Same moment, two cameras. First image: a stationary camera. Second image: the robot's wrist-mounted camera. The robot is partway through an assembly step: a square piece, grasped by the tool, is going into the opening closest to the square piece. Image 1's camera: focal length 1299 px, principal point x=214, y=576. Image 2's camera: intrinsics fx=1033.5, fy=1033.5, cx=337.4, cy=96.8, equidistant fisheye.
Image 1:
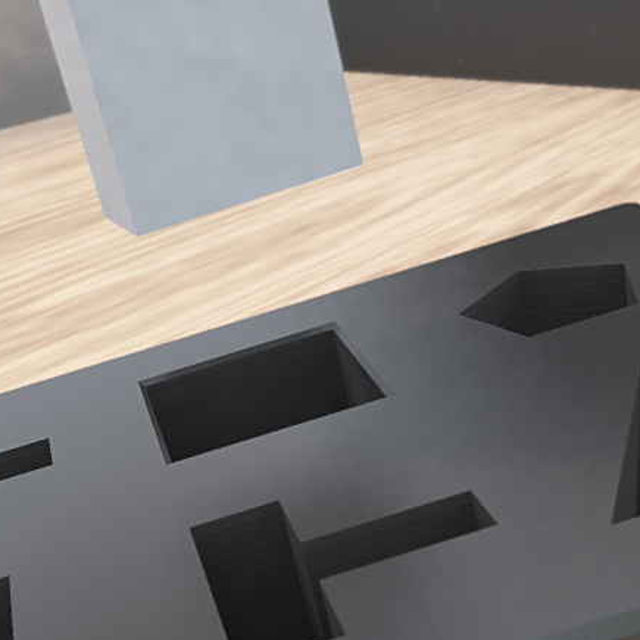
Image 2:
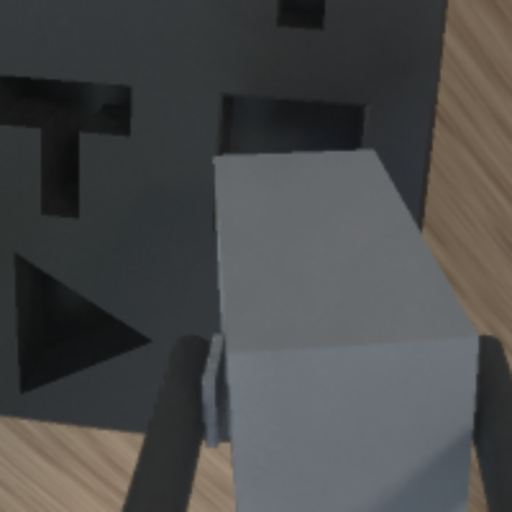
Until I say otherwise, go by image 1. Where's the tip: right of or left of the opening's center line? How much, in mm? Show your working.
Tip at x=225, y=192, opening at x=257, y=387
Gap along the axis ≈ 33.6 mm
Pushed straight in, it lands at x=270, y=376
Its miss has a component of 15.4 px right
Scale that way ≈ 5.64 px/mm
Offset = 15.4 / 5.64 = 2.7 mm
Final answer: Right, 2.7 mm

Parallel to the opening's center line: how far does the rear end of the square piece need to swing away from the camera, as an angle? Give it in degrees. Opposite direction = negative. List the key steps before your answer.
If it were straight, the square piece would be seen about 75° from end-on
It's seen about 83° from end-on
Its rear end leans 83 - 75 = 8° farther from the camera, so its tip points closer to the camera
Final answer: -8

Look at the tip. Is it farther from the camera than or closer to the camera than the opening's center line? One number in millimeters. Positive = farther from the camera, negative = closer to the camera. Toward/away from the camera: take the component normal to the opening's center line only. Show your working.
Image 1: tip at x=225, y=192, opening at x=257, y=387
Image 2: tip at x=295, y=227, opening at x=289, y=169
Let g be the gap along the axis, d the offset away from image 1's camera, and s the offset to the right in image 1
s ≈ 2.7 mm
In image 1 it looks 32.3 mm out along the axis: 0.92 g + 0.39 d = 32.3
In image 2 it looks 3.4 mm across the axis (right is positive): 1.0 d - 0.04 s = 3.4
Solving: g = 33.6 mm, d = 3.5 mm
Final answer: 3.5

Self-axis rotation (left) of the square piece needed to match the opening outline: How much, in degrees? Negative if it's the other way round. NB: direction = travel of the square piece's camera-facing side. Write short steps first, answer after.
Across its tip, its midline runs from x=119, y=226 to x=328, y=159
Matched to the opening, that would run from x=118, y=225 to x=331, y=160
So it's rolled about 5° right
Final answer: 5

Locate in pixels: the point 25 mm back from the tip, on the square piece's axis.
x=183, y=35

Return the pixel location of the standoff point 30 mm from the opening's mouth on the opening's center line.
x=215, y=223

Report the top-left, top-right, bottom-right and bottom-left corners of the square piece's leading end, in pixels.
x=104, y=217, x=298, y=155, x=363, y=164, x=137, y=236

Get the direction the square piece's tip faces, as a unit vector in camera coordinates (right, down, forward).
[0.27, 0.88, 0.39]

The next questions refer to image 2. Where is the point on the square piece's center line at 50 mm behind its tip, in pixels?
x=320, y=323

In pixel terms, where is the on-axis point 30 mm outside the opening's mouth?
x=283, y=208

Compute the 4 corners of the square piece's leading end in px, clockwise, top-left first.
x=214, y=155, x=373, y=149, x=372, y=294, x=220, y=301

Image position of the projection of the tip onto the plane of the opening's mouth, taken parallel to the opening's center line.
x=300, y=181

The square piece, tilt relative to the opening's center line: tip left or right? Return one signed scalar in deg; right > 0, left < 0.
-8
